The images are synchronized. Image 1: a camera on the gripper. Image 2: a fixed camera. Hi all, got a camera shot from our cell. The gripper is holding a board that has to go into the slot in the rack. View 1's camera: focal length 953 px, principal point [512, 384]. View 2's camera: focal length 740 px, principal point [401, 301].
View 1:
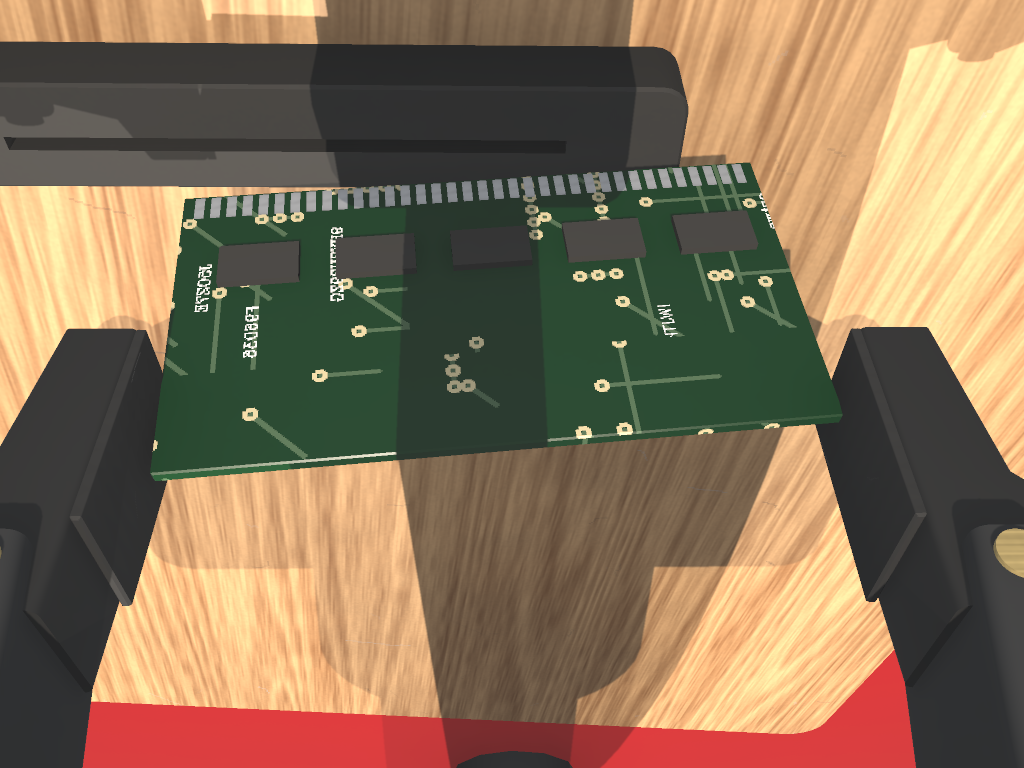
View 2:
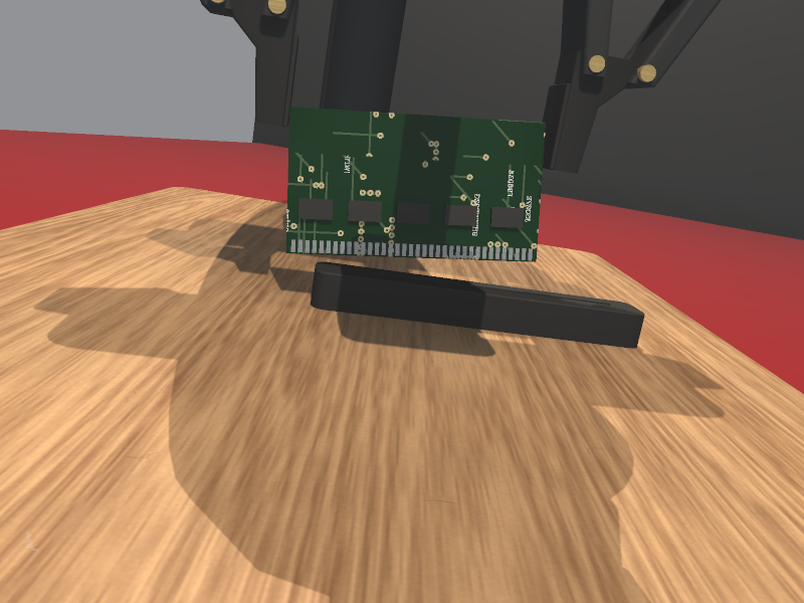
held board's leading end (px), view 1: [473, 183]
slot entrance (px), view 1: [287, 145]
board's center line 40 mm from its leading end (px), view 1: [505, 440]
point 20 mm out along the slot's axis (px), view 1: [262, 241]
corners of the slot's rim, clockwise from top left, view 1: [12, 137], [557, 140], [556, 153], [18, 150]
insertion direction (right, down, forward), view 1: [-0.01, -0.74, 0.67]
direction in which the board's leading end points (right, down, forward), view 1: [-0.11, -0.81, 0.58]
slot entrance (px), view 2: [493, 288]
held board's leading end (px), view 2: [413, 257]
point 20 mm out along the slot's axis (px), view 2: [505, 222]
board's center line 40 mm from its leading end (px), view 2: [420, 118]
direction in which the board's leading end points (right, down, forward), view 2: [-0.05, 0.99, 0.13]
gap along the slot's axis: 5.7 mm
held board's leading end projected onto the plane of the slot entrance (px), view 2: [410, 276]
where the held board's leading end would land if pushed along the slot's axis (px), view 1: [474, 158]

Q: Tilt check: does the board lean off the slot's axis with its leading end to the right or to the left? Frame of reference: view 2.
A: right

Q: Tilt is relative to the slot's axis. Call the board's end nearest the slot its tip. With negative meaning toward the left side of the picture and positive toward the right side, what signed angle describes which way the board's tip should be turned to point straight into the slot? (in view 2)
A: -7°

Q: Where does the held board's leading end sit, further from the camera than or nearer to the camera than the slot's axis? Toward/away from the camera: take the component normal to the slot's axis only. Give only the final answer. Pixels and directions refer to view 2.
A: nearer

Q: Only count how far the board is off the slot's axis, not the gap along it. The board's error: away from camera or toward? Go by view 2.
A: Toward the camera.

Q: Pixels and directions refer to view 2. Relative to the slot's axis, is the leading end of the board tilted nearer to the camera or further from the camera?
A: nearer

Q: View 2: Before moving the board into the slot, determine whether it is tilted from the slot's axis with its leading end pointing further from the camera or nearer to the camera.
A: nearer

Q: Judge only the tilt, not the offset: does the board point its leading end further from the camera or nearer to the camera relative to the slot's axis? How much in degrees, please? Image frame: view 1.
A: nearer, 5°
